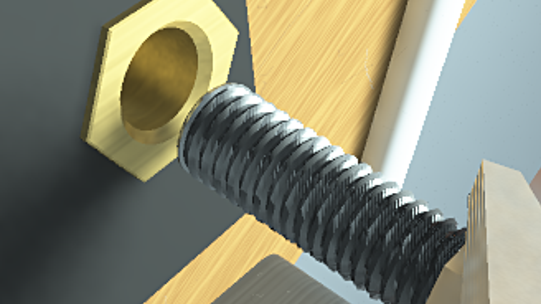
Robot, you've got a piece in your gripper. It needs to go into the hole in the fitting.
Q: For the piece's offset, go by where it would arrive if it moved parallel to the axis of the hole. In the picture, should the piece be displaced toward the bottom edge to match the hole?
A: No
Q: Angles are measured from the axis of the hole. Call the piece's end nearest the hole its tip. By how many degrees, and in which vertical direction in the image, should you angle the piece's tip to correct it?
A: 5° down
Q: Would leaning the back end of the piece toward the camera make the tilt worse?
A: No
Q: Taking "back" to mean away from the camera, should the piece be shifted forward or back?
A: forward
